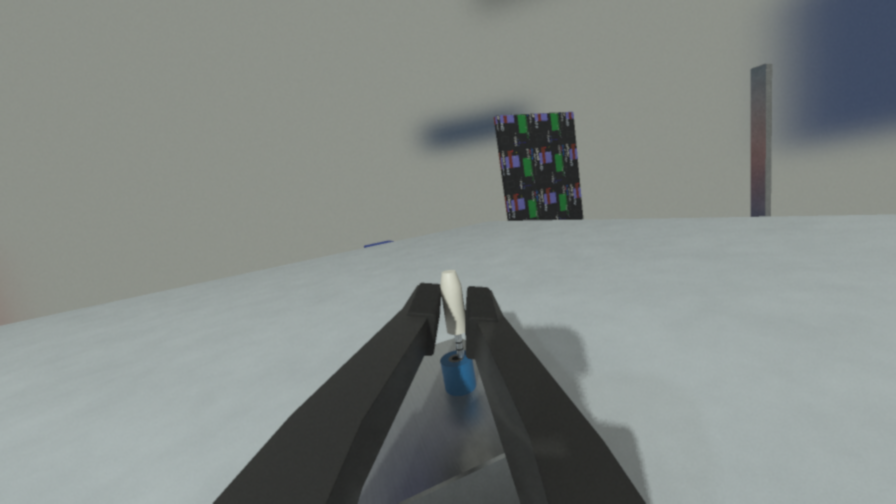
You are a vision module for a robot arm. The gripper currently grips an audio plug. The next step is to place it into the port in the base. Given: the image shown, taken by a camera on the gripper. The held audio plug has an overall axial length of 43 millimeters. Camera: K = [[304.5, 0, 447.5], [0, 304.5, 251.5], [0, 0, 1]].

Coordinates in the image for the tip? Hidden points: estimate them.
(461, 357)

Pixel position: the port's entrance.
(455, 358)

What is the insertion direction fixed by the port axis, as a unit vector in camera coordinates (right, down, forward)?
[0.17, 0.97, 0.16]

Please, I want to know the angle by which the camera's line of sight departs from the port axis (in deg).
61

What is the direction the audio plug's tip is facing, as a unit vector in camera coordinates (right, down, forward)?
[0.14, 0.98, 0.17]

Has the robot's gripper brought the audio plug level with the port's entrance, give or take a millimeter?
Yes

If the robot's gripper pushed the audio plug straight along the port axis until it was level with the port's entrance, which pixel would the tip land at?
(461, 357)
